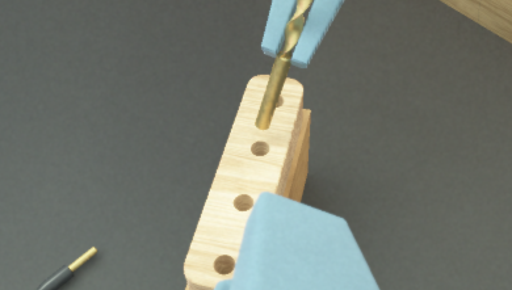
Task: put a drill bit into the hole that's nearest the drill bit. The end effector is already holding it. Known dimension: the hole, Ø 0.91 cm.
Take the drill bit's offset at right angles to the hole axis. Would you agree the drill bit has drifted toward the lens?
No

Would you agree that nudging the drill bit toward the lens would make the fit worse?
No

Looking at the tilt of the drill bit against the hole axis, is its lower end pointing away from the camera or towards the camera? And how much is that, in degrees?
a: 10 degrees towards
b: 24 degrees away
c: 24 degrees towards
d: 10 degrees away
a

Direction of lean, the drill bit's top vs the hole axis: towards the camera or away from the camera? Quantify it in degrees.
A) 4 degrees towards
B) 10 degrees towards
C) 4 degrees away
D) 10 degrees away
D

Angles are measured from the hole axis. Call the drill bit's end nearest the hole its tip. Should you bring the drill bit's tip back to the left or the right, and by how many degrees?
The right, 16°

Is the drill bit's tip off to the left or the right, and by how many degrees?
The left, 16°

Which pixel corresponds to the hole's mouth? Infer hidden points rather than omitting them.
(260, 148)

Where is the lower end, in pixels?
(261, 126)

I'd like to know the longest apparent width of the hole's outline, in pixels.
19 px

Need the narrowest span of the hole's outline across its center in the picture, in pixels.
15 px

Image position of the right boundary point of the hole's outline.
(269, 148)

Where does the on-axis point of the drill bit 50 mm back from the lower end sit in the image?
(291, 36)

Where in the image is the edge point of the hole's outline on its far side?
(259, 141)

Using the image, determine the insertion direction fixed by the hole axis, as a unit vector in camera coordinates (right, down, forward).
[0.01, 0.61, 0.79]

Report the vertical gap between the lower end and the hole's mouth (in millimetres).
7.9 mm

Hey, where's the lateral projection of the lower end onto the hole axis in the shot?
(259, 138)

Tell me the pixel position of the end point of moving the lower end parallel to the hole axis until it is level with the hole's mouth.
(262, 136)

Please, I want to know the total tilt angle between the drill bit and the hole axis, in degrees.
19 degrees
